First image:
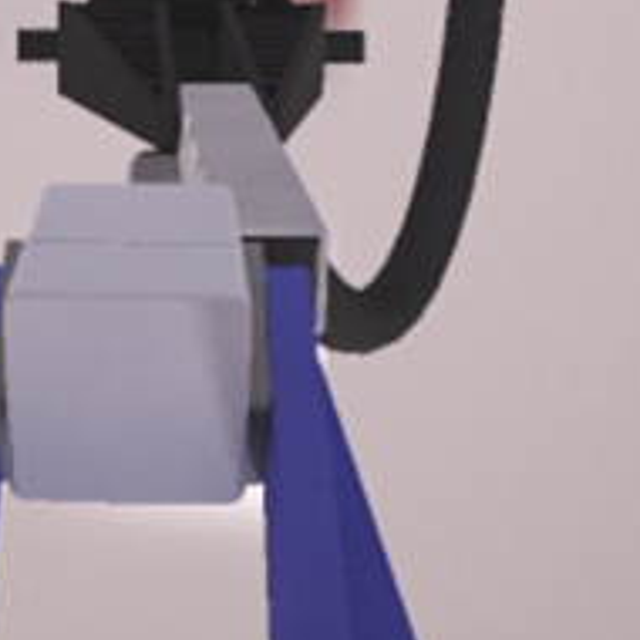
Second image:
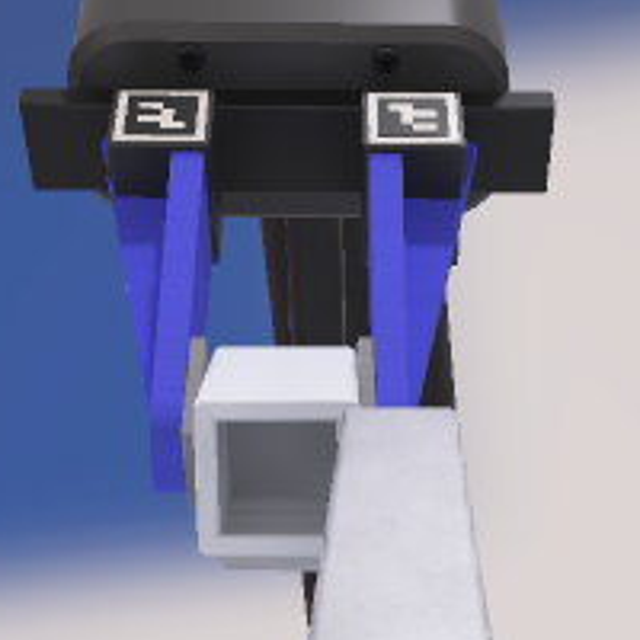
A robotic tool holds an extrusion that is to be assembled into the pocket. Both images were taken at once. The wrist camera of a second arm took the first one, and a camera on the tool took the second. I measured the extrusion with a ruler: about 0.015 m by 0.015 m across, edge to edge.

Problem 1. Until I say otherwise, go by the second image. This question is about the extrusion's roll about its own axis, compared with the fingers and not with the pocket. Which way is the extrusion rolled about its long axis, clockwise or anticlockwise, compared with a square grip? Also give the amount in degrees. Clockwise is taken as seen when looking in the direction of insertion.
0°

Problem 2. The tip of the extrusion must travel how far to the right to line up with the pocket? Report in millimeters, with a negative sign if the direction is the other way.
-16

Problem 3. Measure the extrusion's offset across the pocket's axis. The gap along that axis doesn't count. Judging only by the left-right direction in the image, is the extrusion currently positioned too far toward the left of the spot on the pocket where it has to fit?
No

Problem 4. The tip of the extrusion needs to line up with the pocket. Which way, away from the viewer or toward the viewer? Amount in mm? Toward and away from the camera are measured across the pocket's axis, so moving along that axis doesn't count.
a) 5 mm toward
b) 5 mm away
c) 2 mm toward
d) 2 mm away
b

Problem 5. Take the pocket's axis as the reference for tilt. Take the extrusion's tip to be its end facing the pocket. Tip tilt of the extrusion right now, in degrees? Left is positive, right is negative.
-2°

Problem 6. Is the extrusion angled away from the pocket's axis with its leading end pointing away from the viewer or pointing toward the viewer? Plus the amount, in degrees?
Away, 1°
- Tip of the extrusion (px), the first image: (268, 282)
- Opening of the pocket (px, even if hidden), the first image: (137, 272)
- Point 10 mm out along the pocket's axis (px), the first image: (139, 244)
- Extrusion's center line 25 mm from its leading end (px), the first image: (250, 225)
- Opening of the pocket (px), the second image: (277, 480)
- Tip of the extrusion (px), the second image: (399, 464)
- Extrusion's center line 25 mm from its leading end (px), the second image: (399, 517)
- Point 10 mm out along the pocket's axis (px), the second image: (274, 501)
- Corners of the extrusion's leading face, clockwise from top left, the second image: (342, 408), (457, 408), (456, 518), (343, 518)
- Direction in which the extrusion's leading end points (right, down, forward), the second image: [-0.01, -0.32, 0.95]
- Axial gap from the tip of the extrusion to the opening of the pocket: 9 mm
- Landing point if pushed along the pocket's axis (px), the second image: (397, 446)
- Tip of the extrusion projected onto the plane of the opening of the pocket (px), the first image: (274, 308)

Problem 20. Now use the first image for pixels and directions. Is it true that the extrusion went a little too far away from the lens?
Yes

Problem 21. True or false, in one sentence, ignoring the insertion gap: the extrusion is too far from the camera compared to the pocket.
True, it is too far from the camera.

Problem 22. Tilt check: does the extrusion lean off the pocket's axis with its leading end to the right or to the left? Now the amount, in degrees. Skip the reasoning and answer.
Right, 2°

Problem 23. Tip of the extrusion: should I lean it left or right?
Left.

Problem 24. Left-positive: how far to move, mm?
16 mm
